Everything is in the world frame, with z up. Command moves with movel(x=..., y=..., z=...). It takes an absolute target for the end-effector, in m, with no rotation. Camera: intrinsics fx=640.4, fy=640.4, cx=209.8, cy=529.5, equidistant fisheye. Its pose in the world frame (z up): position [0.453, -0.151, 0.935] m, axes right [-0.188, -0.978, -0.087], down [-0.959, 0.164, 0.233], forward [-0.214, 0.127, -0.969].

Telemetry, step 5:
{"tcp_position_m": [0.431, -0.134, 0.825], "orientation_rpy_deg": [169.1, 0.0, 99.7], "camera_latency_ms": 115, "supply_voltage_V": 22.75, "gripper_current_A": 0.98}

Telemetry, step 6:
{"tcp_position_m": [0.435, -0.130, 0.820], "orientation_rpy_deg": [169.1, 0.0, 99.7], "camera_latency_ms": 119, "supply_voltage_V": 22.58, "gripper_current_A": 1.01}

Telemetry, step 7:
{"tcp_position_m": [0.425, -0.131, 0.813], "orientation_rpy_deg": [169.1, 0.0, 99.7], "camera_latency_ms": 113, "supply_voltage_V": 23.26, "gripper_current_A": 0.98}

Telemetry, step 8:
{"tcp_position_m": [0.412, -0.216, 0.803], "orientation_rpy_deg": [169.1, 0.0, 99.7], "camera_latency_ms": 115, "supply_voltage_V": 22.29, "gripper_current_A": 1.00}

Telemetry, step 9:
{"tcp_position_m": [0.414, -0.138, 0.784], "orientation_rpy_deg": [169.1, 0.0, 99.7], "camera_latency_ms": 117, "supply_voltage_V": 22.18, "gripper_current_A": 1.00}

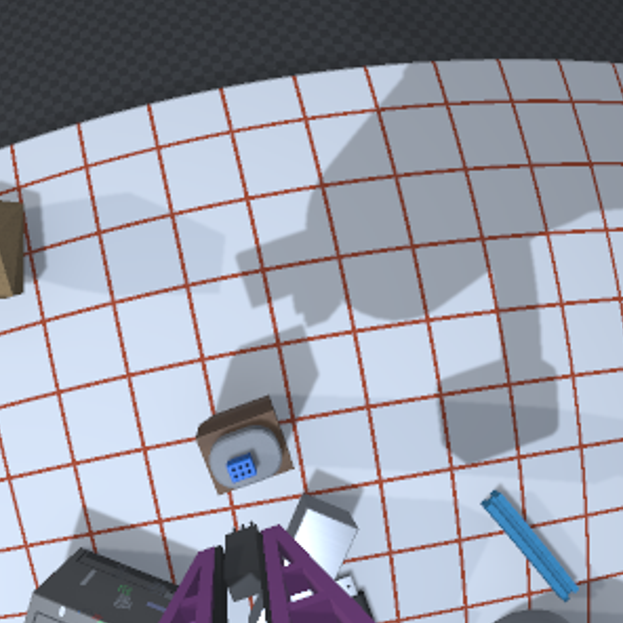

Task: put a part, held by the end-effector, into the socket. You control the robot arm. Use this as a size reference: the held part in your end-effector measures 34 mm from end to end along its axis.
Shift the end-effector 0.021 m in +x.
movel(x=0.435, y=-0.138, z=0.784)
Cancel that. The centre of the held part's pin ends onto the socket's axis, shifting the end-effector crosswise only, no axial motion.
movel(x=0.414, y=-0.138, z=0.784)
